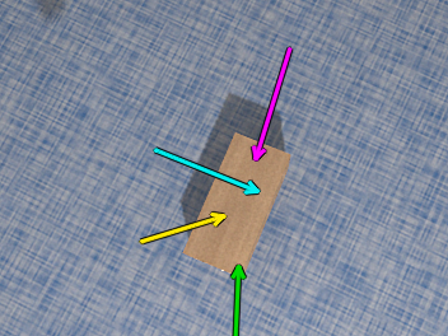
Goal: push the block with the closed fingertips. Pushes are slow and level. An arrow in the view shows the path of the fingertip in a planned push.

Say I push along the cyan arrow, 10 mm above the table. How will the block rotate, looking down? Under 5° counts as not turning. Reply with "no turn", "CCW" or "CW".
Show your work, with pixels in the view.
The push goes from (155, 150) to (257, 191).
In the view, it goes mostly right.
The center of mass is at (239, 208).
The push's line passes above the center of mass.
Pushing right, above the center of mass, turns it clockwise.
Answer: CW
